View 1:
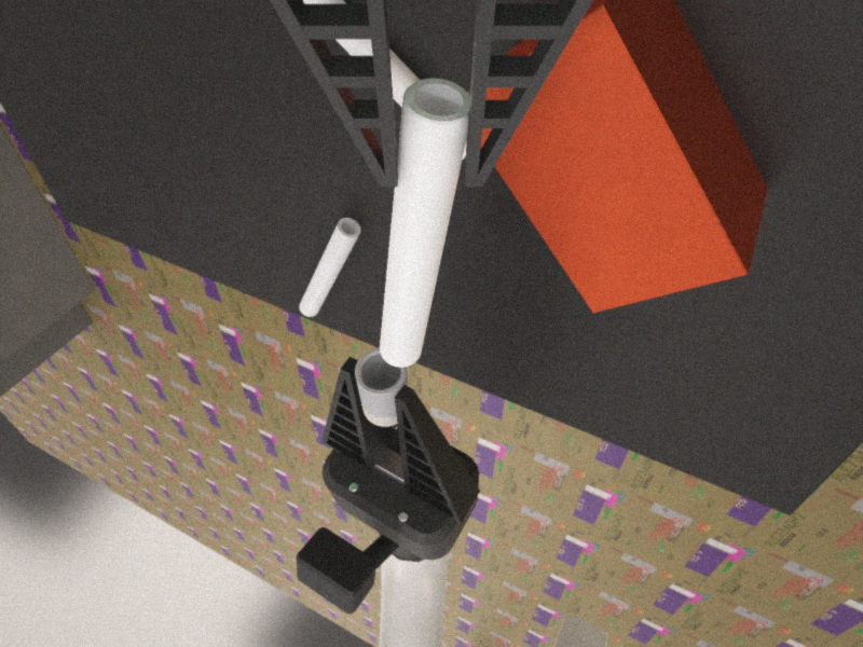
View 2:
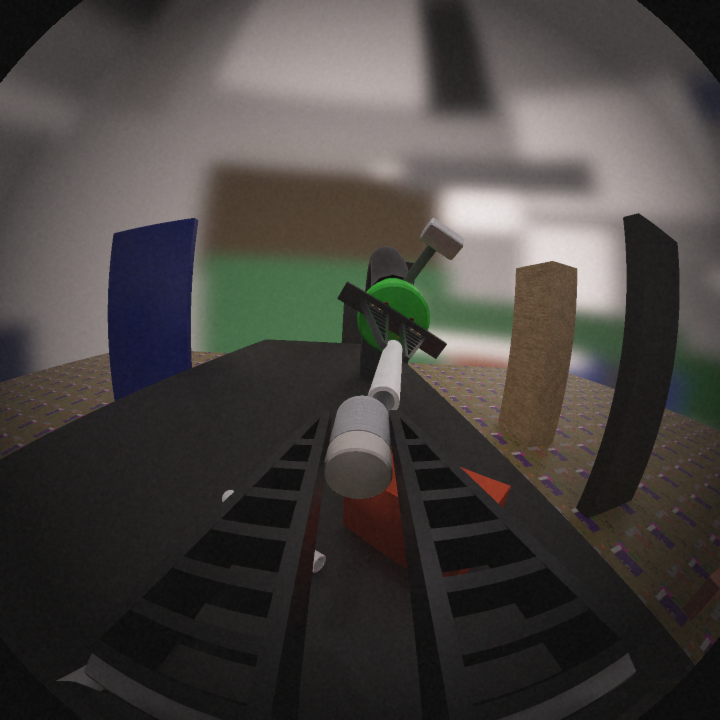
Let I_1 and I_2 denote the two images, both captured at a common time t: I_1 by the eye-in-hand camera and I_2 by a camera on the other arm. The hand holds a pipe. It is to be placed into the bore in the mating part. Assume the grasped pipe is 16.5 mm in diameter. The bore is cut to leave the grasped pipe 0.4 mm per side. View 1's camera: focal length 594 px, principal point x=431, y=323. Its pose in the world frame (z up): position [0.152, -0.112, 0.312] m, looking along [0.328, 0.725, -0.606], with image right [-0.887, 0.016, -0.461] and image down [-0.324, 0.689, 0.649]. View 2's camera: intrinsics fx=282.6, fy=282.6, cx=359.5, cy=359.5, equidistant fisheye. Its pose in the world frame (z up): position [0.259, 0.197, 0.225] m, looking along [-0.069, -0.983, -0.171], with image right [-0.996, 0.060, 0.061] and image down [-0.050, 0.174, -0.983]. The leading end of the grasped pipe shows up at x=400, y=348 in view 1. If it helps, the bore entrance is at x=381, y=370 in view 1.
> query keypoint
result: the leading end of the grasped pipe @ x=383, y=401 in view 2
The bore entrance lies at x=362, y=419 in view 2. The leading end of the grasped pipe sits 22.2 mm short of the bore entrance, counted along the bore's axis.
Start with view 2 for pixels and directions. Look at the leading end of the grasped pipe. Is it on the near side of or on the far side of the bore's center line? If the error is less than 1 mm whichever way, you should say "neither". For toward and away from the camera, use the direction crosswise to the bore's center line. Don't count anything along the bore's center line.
Far side

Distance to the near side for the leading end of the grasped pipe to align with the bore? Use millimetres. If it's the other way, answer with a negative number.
2.9

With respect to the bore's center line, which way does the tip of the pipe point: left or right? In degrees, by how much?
Left, 6 degrees

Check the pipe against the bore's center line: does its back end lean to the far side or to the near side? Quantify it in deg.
Far side, 4 degrees

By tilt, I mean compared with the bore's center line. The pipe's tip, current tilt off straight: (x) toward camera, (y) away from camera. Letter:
x
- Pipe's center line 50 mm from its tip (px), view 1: x=412, y=272
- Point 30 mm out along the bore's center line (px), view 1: x=375, y=333
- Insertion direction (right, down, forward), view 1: [0.00, 0.54, 0.84]
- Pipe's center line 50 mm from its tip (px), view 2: x=388, y=371
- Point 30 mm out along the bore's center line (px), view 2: x=365, y=389
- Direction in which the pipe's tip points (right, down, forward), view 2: [-0.15, 0.26, -0.95]
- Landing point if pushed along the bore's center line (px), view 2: x=384, y=425
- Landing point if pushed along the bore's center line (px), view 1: x=402, y=374

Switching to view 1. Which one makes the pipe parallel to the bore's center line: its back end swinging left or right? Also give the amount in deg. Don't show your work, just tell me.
Left, 7 degrees

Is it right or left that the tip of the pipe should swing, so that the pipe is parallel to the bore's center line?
Right

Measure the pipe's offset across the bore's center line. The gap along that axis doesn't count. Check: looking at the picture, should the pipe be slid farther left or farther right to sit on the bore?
Farther left

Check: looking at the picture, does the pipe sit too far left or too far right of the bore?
Too far right
